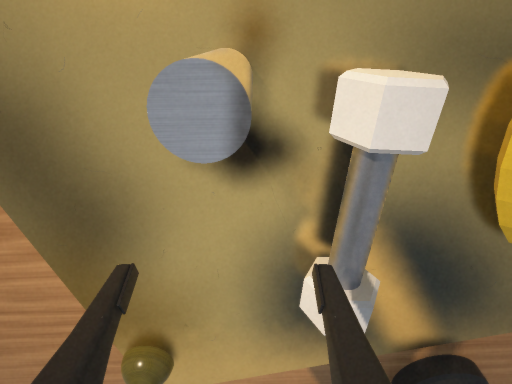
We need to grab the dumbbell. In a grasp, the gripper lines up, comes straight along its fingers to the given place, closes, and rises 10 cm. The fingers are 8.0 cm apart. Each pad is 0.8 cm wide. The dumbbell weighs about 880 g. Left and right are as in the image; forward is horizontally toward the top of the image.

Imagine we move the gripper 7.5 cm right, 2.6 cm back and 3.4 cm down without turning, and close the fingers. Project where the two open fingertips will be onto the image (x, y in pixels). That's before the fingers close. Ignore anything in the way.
(291, 260) and (424, 260)

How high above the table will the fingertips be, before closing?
4.2 cm

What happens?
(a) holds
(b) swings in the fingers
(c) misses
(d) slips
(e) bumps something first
c

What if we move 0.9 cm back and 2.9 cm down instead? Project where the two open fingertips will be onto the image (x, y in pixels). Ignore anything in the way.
(158, 244) and (302, 244)
